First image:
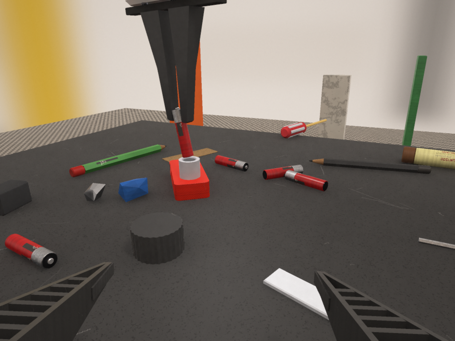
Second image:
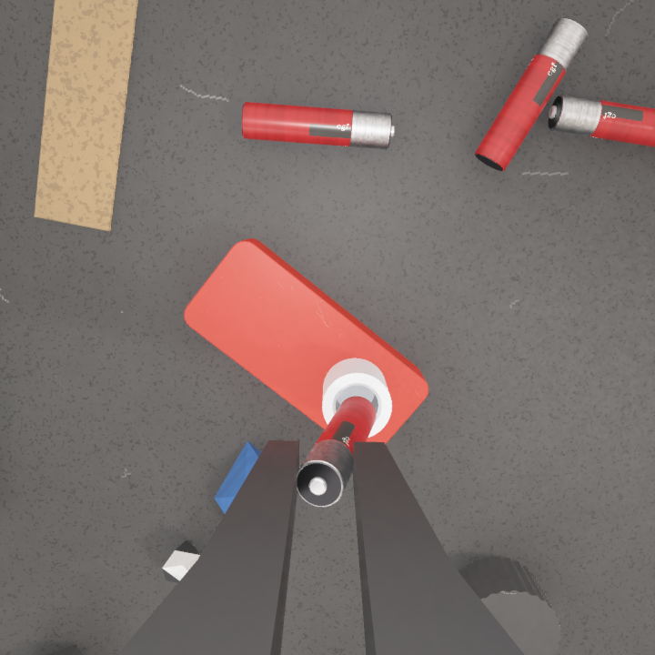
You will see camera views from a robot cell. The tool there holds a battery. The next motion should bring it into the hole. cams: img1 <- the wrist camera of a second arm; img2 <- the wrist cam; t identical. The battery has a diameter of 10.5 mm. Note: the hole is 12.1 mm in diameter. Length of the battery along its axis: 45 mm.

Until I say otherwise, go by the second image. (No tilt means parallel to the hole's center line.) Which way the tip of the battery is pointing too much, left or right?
It points too much to the right.

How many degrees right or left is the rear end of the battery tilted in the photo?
13.0° left.

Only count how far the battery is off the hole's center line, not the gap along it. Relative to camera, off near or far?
Far

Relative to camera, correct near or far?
Near

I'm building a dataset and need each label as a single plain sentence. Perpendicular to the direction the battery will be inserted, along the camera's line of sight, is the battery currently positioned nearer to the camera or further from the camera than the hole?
It is positioned further from the camera.
